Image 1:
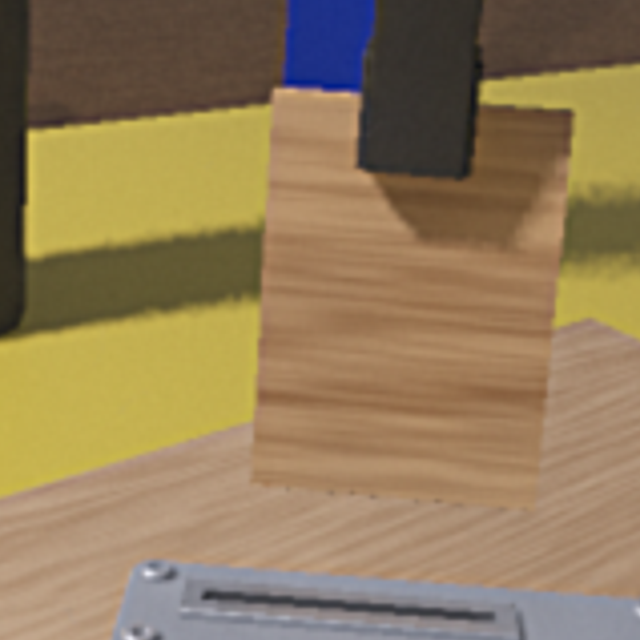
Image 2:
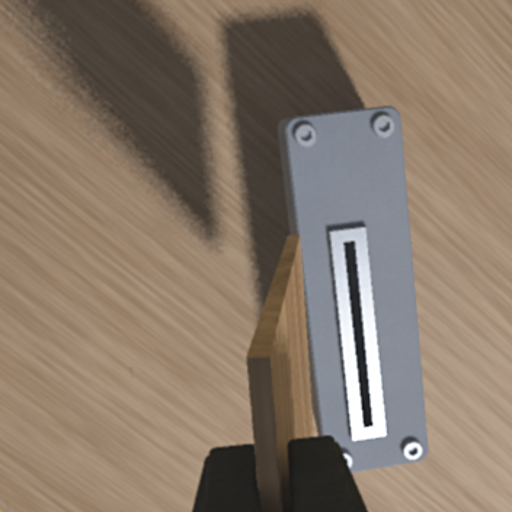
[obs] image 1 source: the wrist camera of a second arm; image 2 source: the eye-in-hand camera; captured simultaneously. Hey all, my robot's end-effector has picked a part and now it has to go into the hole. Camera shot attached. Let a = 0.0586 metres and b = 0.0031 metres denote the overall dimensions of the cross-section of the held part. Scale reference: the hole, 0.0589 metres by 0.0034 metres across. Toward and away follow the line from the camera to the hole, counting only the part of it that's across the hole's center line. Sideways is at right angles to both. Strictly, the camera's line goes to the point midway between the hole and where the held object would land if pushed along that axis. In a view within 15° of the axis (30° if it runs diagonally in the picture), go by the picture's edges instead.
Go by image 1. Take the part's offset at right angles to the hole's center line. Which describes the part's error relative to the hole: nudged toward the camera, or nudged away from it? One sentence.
It's nudged away from the camera.
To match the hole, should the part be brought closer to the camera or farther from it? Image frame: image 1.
Closer
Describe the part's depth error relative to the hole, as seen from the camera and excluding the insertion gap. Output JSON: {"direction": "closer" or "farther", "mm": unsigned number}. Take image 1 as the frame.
{"direction": "farther", "mm": 18.1}
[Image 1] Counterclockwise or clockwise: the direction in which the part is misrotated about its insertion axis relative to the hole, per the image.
clockwise
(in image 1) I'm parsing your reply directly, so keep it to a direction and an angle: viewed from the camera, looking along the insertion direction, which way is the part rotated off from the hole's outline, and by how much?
clockwise 3°
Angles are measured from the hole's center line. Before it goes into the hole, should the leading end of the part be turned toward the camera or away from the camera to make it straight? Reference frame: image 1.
away
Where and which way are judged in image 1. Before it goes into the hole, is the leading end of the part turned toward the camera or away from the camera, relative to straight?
toward
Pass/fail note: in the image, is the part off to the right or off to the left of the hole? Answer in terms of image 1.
Off to the right
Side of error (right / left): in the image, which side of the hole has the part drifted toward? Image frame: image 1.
Right
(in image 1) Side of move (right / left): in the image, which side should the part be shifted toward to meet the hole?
Left
